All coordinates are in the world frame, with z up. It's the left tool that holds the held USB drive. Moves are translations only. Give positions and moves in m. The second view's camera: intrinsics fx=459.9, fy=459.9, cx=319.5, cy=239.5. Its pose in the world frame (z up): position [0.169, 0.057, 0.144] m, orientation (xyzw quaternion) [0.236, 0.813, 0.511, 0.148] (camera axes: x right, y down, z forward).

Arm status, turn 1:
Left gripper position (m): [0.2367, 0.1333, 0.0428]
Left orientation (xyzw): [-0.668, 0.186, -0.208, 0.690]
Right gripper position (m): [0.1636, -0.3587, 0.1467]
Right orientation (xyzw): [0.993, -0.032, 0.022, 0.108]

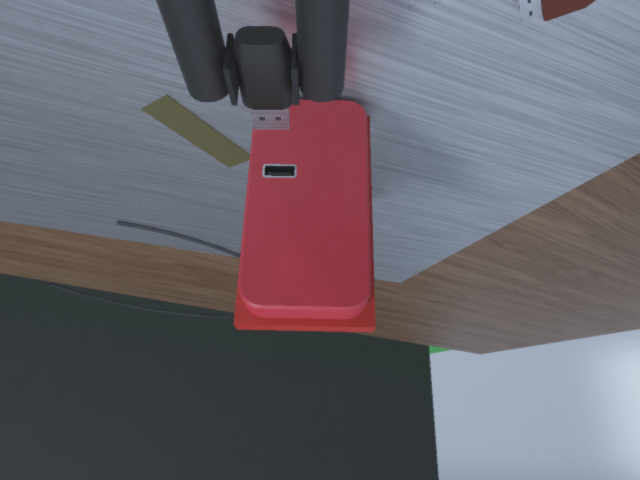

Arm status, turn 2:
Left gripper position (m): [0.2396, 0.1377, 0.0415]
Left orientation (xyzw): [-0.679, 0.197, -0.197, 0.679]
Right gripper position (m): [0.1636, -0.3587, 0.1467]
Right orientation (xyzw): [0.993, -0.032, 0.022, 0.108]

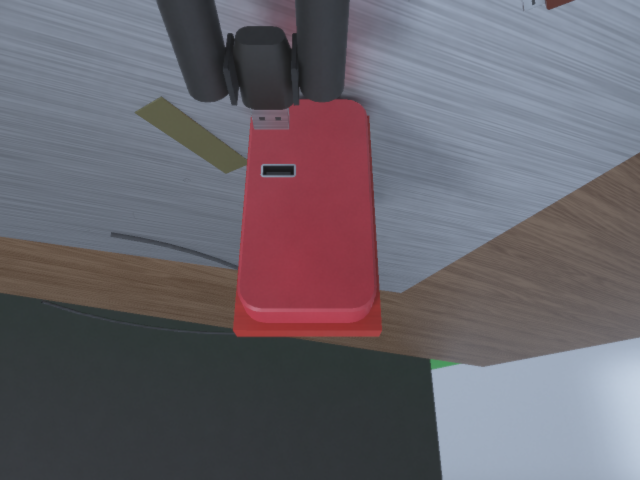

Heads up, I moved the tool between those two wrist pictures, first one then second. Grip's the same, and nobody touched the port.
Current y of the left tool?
0.1377 m
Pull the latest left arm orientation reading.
[-0.679, 0.197, -0.197, 0.679]
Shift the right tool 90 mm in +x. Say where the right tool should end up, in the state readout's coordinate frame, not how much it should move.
[0.2536, -0.3587, 0.1467]
